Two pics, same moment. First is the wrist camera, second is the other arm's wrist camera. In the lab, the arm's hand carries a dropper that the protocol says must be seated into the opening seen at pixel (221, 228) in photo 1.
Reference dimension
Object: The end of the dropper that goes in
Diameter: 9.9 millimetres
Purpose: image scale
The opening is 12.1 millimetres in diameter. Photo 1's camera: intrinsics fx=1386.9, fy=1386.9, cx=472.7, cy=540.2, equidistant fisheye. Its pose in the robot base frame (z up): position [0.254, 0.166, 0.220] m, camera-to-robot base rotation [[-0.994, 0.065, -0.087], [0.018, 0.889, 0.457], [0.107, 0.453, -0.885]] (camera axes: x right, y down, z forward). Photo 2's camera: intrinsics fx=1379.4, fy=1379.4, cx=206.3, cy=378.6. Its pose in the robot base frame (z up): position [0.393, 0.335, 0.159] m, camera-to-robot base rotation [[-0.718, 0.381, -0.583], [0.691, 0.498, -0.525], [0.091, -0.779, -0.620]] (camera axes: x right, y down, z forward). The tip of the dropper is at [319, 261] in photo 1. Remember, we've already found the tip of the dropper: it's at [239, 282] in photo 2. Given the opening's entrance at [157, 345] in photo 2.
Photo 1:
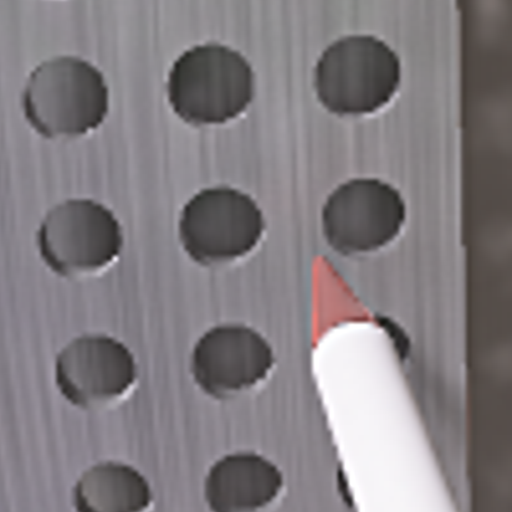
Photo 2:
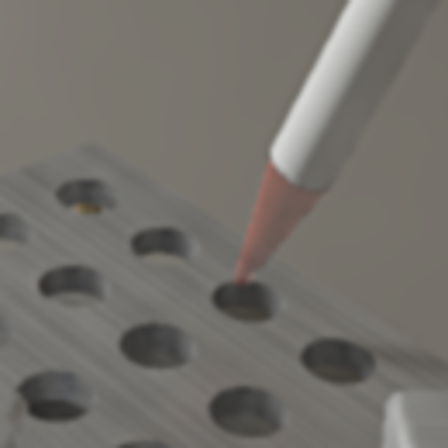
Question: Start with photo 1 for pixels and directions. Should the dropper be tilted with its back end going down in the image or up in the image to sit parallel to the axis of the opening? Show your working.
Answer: Tip at [319, 261]
50 mm back along its center line: [402, 492]
If it were straight, that would be at [321, 392]
The difference has a component of 113.3 px down in the image
At about 8.77 px/mm, that's 113.3 / 8.77 = 12.9 mm
Its back end leans asin(12.9 / 50) = 15° that way, so its tip points up in the image
=> Up
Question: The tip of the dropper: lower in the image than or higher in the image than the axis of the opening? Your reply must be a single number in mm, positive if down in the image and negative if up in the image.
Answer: +3.2
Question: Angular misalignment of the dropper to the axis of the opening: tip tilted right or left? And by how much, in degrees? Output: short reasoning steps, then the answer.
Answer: Tip at [319, 261]
50 mm back along its center line: [402, 492]
If it were straight, that would be at [321, 392]
The difference has a component of 77.9 px right
At about 9.53 px/mm, that's 77.9 / 9.53 = 8.2 mm
Its back end leans asin(8.2 / 50) = 9° that way, so its tip points left
=> Left, 9°
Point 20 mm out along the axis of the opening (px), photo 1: [211, 266]
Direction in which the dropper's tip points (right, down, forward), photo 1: [-0.26, -0.65, 0.71]
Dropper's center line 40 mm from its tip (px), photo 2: [353, 76]
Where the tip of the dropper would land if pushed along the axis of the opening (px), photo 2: [234, 325]
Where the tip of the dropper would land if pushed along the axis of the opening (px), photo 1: [319, 245]
